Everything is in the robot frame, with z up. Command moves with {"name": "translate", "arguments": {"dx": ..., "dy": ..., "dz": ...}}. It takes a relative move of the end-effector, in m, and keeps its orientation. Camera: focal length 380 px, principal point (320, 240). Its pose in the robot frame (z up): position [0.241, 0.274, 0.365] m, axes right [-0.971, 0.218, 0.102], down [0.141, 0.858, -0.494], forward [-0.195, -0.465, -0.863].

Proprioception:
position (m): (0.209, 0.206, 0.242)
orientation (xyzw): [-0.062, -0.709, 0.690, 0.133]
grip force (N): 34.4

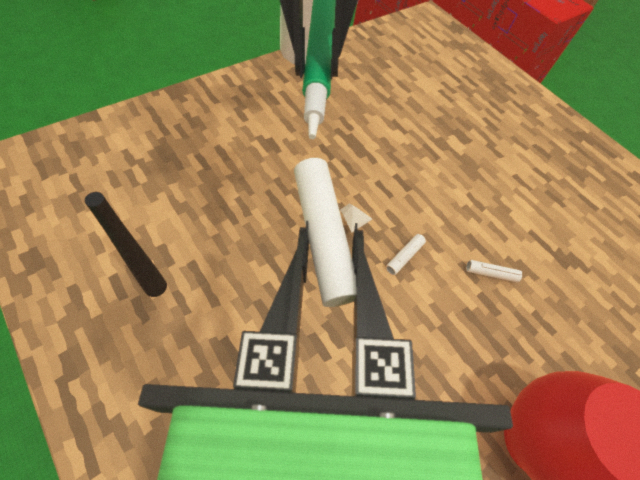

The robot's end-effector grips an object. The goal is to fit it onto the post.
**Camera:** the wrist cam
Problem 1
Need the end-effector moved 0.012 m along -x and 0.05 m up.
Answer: {"name": "translate", "arguments": {"dx": -0.012, "dy": 0.000, "dz": 0.050}}
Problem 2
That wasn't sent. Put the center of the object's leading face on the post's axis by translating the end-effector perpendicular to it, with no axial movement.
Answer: {"name": "translate", "arguments": {"dx": 0.001, "dy": 0.000, "dz": 0.005}}
